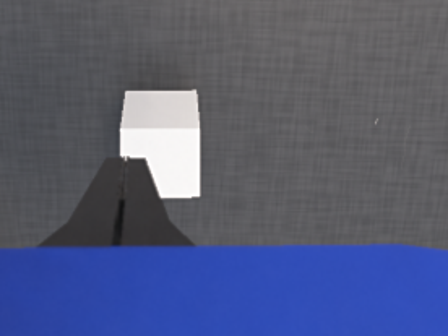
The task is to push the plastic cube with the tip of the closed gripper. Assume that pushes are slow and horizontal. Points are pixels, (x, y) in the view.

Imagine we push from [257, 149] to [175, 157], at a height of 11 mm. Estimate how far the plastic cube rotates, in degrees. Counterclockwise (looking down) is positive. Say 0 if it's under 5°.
-34

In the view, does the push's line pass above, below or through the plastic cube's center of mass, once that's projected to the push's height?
Below it

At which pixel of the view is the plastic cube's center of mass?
[161, 141]
